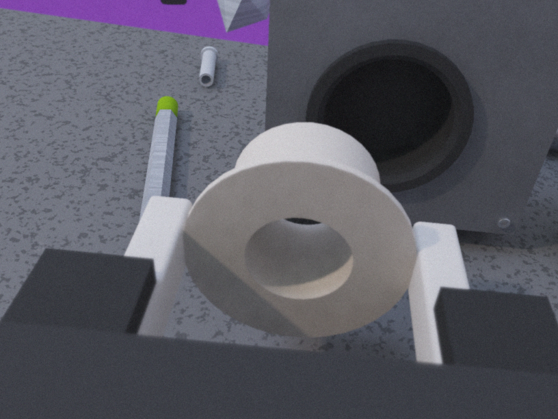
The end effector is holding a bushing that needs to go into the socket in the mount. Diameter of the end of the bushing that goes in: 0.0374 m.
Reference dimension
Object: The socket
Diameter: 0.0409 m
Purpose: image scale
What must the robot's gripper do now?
Shift the bushing 23 mm to the right and 5 mm further from the camera. Then push it straight in.
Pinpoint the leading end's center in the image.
(306, 188)
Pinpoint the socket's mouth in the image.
(388, 125)
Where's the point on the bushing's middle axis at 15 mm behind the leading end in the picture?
(302, 225)
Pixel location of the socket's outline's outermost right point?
(454, 123)
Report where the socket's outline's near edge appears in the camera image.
(390, 62)
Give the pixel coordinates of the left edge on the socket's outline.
(323, 127)
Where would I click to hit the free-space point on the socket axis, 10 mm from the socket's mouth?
(390, 141)
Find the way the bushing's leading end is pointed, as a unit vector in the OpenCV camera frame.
[0.06, -0.63, 0.77]
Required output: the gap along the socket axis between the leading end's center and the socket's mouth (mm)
41
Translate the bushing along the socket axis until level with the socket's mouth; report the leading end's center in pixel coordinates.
(313, 112)
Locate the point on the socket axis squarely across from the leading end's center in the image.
(397, 203)
